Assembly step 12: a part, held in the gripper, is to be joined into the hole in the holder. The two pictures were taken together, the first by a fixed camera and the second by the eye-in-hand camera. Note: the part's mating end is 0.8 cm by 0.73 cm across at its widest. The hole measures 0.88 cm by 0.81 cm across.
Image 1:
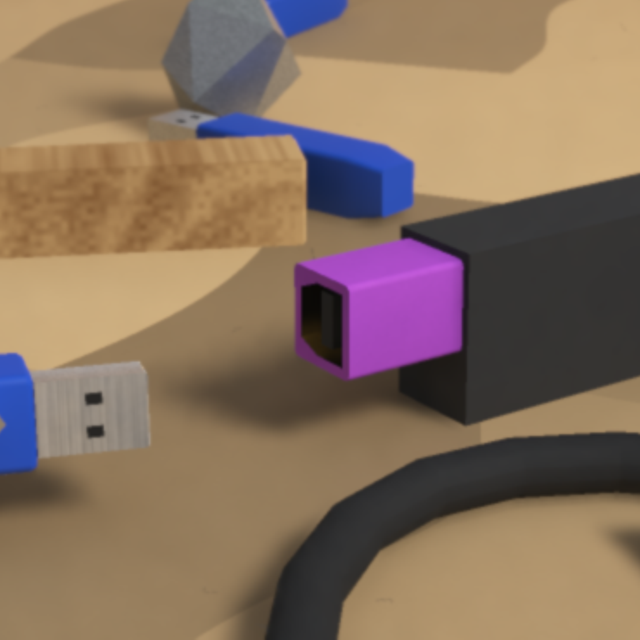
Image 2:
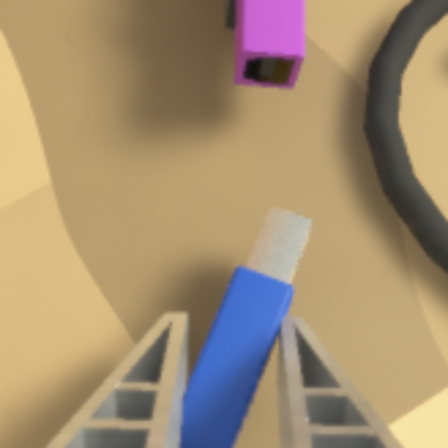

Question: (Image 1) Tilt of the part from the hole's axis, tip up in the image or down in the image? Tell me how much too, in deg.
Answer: down, 8 degrees

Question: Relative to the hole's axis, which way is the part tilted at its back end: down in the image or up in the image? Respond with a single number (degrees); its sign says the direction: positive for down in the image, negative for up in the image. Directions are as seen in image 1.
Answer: -8

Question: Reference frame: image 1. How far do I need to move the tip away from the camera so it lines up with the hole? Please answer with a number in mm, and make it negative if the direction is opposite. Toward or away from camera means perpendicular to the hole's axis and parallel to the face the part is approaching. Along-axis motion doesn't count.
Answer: 3.2

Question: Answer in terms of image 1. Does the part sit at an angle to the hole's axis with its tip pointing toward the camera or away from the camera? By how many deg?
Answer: toward, 18 degrees

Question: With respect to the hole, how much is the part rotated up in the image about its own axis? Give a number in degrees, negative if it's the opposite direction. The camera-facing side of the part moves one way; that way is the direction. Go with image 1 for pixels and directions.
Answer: 6

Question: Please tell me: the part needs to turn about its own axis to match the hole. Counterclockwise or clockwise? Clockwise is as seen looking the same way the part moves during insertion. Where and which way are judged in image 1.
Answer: clockwise
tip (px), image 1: [143, 399]
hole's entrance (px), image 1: [321, 321]
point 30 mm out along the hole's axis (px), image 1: [87, 378]
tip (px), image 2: [290, 221]
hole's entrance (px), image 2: [268, 70]
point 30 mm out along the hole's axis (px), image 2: [264, 239]
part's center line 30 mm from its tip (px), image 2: [224, 385]
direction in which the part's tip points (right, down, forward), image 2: [0.36, -0.91, 0.22]
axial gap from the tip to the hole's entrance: 25.9 mm
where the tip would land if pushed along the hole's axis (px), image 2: [292, 78]
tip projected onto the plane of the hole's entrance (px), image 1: [344, 348]
